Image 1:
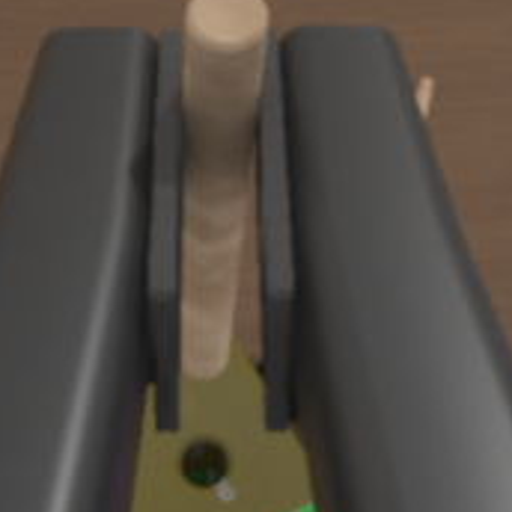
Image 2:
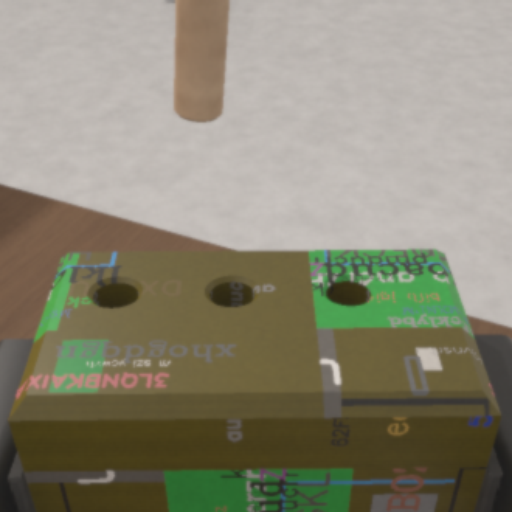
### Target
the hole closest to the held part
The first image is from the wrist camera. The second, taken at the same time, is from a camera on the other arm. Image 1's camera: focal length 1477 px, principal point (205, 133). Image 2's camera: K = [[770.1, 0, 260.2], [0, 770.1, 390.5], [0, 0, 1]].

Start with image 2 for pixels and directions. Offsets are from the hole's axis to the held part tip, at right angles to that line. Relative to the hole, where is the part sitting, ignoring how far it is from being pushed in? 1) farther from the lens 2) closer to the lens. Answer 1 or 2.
1
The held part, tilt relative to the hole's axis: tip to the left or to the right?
Left
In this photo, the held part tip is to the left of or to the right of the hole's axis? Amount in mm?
2.7 mm left
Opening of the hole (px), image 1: (204, 462)
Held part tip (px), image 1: (202, 356)
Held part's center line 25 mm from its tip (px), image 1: (210, 252)
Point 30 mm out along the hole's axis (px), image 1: (199, 341)
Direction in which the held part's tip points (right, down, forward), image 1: [-0.03, 0.46, 0.89]
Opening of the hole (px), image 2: (232, 291)
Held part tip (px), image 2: (198, 113)
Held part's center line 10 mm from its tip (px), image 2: (202, 2)
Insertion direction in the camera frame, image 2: [0.00, 0.74, 0.67]
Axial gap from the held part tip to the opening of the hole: 19.7 mm
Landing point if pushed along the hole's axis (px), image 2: (207, 283)
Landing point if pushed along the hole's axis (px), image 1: (205, 433)
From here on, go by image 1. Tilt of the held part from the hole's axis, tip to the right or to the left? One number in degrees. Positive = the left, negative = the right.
2
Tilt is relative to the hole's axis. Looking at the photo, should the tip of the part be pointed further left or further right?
It should be pointed further right.
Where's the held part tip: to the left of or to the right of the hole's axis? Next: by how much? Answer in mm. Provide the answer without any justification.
0.2 mm right
